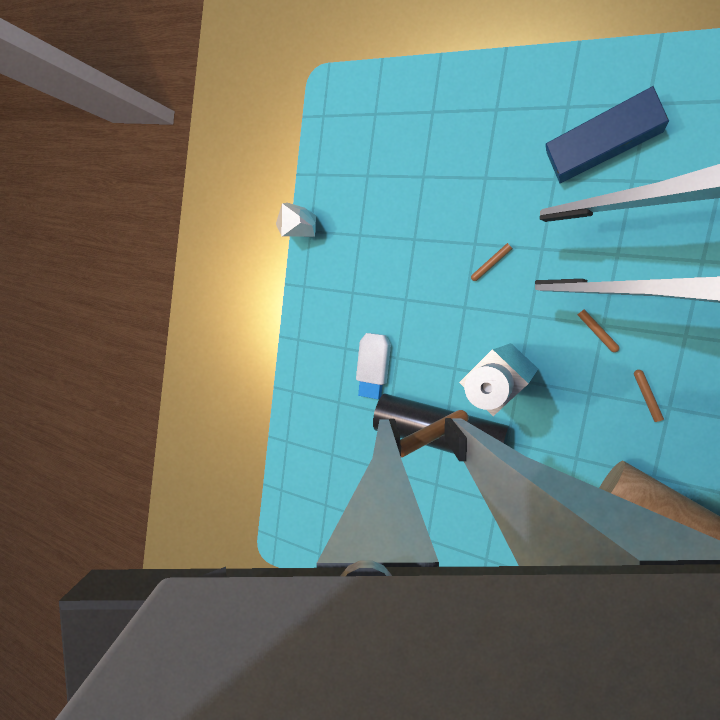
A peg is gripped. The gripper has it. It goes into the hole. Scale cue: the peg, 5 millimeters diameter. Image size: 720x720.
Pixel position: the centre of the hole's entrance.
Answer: (486, 388)
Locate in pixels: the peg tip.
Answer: (465, 414)
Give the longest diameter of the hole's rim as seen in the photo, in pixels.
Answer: 12 px
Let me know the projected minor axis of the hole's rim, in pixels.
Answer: 12 px
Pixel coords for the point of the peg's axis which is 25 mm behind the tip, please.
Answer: (410, 443)
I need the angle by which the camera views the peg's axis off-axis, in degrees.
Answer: 49°
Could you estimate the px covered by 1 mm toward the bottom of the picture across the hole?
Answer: 2.3
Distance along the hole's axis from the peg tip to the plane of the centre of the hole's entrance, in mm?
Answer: Hard to tell from nearly end-on: roughly 48 to 70 mm. A side view would help.
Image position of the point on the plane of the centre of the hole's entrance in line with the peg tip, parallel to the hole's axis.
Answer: (489, 393)
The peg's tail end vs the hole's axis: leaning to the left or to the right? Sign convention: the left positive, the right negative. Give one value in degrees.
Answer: 30
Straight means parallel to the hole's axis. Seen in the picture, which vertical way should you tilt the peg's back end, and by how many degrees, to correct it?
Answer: Up, 14°
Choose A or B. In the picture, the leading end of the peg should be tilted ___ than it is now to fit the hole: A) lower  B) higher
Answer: A
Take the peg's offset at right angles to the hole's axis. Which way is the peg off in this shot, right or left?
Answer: It's off to the right.
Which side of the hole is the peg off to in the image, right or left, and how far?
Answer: Right, 1.4 mm
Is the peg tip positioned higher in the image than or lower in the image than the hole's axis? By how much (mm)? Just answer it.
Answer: Lower, 2.3 mm
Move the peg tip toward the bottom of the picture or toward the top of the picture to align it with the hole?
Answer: Up
